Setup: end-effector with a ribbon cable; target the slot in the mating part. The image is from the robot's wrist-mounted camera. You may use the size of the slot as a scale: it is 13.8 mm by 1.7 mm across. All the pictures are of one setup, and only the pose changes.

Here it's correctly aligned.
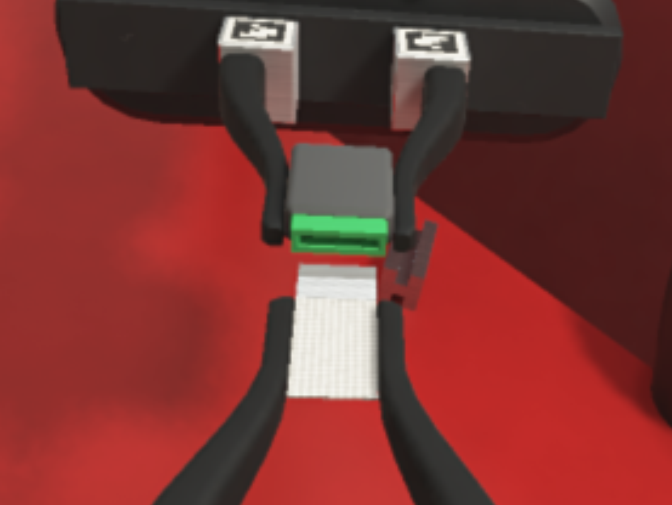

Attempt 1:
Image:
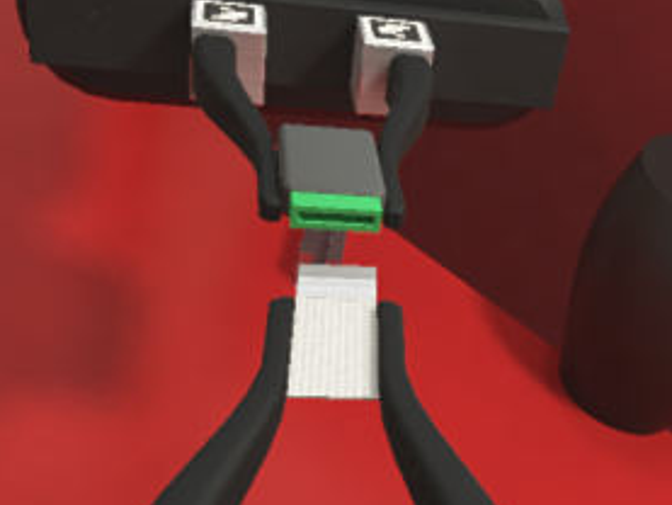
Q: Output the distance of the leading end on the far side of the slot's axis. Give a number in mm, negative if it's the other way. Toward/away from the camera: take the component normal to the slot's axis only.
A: -2.3
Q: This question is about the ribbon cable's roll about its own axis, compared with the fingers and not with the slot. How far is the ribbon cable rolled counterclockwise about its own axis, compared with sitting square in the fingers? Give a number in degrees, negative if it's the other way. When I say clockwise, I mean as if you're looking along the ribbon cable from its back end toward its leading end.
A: 0.0
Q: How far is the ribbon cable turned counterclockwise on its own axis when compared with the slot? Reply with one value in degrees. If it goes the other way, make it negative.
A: +4.1
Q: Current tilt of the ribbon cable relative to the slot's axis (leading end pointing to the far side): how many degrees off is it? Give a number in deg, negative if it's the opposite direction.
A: +1.4
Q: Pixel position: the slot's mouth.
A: (336, 219)

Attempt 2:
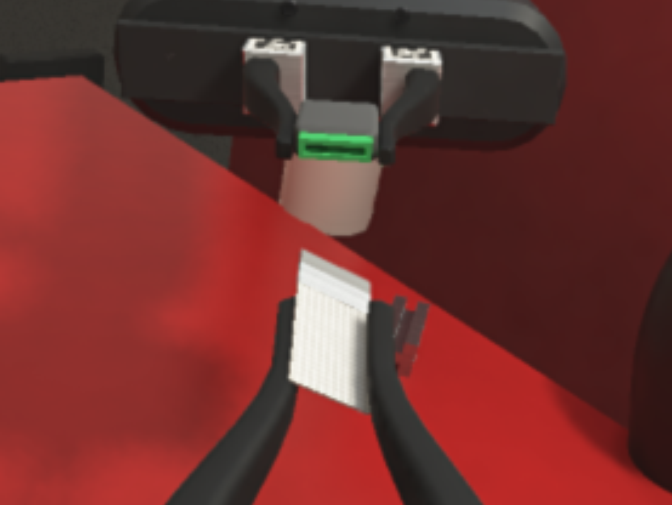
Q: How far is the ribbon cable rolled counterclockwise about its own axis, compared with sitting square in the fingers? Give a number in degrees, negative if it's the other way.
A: -27.3
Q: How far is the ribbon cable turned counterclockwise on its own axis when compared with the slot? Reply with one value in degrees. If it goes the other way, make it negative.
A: -27.3
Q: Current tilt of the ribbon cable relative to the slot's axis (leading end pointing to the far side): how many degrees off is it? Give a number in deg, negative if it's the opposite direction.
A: -10.0
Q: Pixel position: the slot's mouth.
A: (335, 150)

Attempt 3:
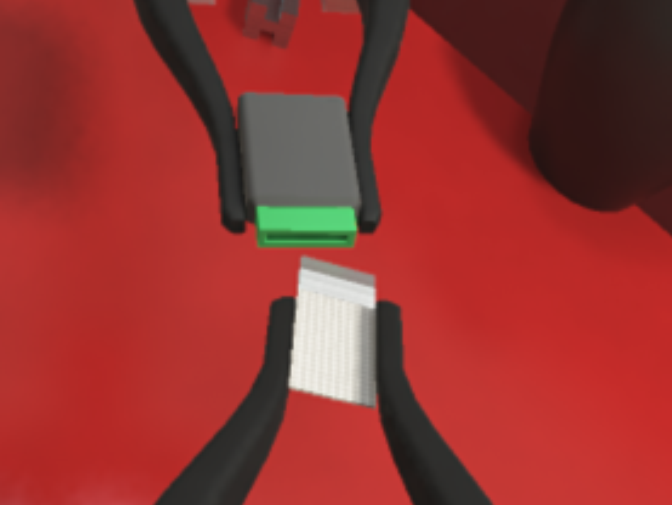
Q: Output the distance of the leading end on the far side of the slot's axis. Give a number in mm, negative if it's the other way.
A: +1.0
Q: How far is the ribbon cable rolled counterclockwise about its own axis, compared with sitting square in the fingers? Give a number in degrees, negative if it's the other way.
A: -15.4
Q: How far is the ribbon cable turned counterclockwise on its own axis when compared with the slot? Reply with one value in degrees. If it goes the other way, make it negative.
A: -10.5
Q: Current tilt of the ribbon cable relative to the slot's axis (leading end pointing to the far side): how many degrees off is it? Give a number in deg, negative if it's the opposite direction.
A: +21.3
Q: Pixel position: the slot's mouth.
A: (307, 238)

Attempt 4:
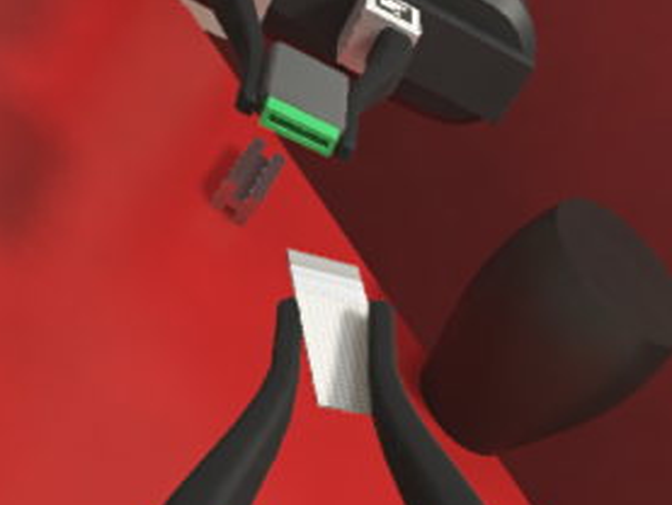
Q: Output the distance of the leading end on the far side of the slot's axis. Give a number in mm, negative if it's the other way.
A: -9.1
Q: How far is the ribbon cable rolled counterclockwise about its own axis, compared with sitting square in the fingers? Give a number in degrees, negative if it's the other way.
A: -23.2
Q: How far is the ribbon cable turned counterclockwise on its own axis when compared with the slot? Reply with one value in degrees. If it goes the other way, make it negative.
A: +1.6
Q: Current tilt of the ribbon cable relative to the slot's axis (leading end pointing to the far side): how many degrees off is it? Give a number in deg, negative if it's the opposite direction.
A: -4.7
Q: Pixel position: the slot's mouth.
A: (298, 131)

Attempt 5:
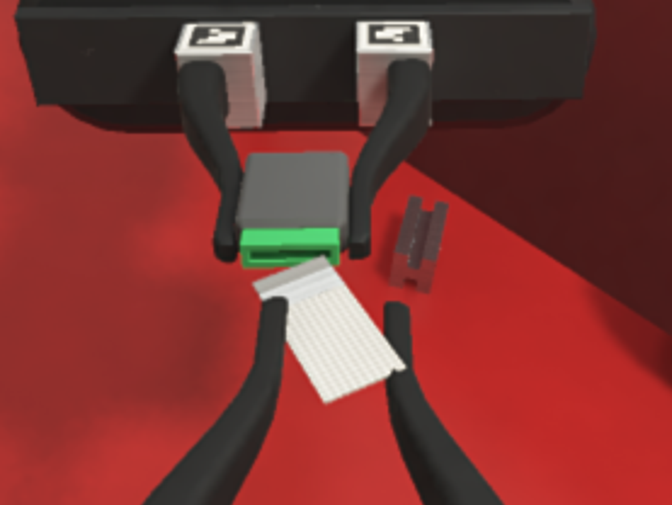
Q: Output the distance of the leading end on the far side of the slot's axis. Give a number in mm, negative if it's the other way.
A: -0.4
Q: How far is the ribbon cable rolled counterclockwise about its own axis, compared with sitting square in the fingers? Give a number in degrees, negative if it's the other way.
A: +14.7
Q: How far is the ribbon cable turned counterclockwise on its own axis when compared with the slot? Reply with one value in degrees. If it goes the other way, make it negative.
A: +9.5
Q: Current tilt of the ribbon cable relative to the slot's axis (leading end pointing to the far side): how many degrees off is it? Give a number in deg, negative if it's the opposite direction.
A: +6.4
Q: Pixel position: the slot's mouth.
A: (289, 256)
